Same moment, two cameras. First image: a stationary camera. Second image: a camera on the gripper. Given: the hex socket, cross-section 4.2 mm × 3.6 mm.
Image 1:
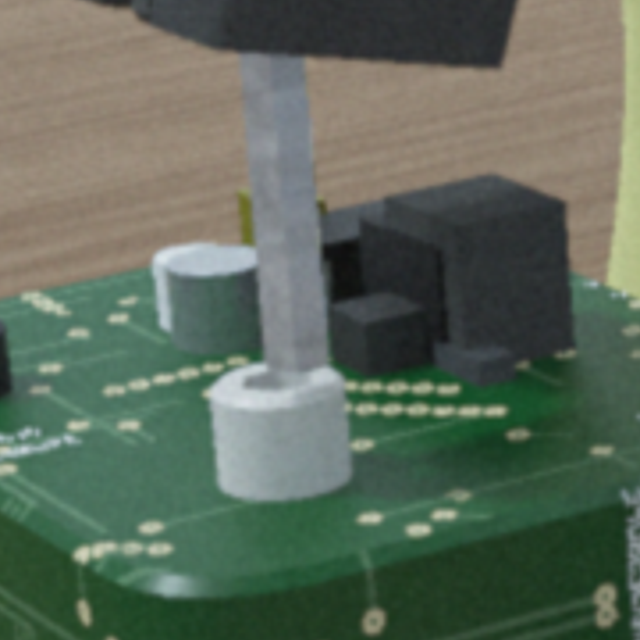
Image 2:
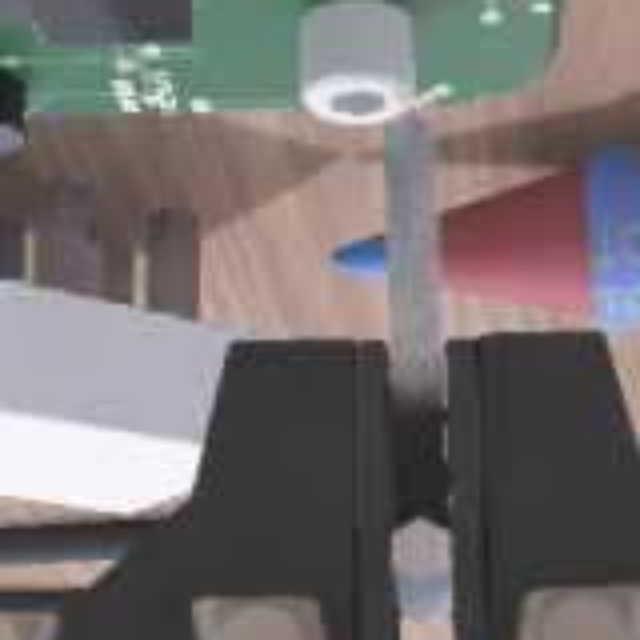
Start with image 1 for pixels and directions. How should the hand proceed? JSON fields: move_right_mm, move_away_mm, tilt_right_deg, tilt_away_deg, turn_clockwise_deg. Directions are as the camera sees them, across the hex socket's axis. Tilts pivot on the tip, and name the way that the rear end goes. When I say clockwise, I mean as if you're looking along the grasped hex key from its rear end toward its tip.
{"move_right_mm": -1.2, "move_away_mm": 3.0, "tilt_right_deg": 0, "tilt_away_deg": 0, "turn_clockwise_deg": 0}
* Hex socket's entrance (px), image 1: (276,380)
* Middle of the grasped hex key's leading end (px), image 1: (297,364)
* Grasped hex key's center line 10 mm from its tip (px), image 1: (282,180)
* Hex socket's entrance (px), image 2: (358,103)
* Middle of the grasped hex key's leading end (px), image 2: (408,127)
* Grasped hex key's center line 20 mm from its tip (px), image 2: (419,426)
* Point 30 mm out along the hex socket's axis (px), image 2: (367,558)
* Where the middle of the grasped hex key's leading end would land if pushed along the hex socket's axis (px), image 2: (408,103)
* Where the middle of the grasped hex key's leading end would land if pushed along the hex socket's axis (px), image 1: (300,395)
